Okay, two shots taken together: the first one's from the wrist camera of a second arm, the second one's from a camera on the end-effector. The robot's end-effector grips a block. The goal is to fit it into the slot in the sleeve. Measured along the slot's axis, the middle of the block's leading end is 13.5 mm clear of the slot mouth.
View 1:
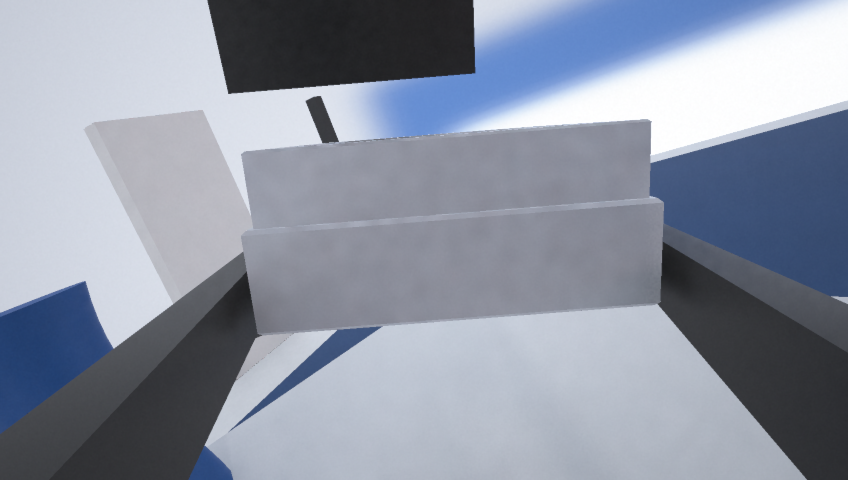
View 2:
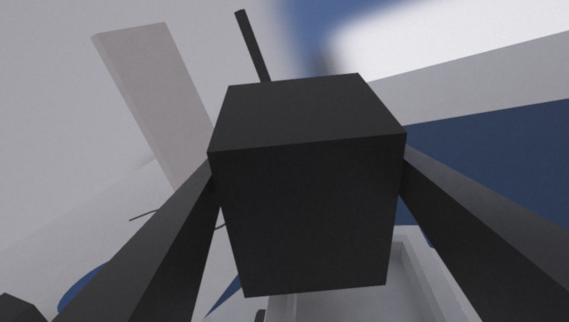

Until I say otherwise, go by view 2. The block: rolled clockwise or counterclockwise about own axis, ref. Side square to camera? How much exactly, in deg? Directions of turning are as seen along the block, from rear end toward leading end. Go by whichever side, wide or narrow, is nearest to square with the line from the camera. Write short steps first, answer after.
Across its leading end, its midline runs from (248, 244) to (366, 233)
Square to the camera, that would run from (248, 241) to (367, 235)
So it's rolled about 3° counterclockwise
Final answer: Counterclockwise, 3°
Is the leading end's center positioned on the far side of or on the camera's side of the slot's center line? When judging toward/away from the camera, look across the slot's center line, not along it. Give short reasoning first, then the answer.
View 2: leading end at (307, 238), slot at (355, 276)
View 1: leading end at (355, 76), slot at (437, 134)
Let g be the gap along the axis, d the offset away from view 2's camera, and s the offset to the right in view 2
s ≈ -16.7 mm
In view 2 it looks 11.1 mm out along the axis: 0.73 g + 0.68 d + 0.06 s = 11.1
In view 1 it looks 13.5 mm out along the axis: 1.0 g + 0.01 d = 13.5
Solving: g = 13.5 mm, d = 3.3 mm
Final answer: Far side
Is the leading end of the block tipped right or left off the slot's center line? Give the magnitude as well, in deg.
Left, 1°
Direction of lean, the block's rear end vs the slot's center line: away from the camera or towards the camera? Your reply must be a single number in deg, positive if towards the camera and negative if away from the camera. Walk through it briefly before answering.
If it were straight, the block would be seen about 53° from end-on
It's seen about 43° from end-on
Its rear end leans 53 - 43 = 10° towards the camera, so its leading end points away from the camera
Final answer: +10
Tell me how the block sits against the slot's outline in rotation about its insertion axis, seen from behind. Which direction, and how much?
Counterclockwise, 6 degrees
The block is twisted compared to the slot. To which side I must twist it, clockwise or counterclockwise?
Clockwise
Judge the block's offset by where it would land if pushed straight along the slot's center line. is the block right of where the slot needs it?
no
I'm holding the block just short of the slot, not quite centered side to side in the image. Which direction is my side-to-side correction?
Rightward.
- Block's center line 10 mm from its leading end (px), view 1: (349, 25)
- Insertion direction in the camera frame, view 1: [0.08, 0.97, 0.22]
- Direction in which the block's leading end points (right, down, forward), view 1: [0.07, 0.92, 0.39]
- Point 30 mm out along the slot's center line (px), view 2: (356, 203)
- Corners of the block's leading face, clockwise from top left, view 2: (251, 205), (353, 195), (385, 285), (244, 298)
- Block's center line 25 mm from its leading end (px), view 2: (303, 182)
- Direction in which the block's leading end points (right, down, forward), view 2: [0.09, 0.84, 0.54]
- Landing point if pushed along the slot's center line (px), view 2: (309, 268)
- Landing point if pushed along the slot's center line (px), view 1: (362, 140)
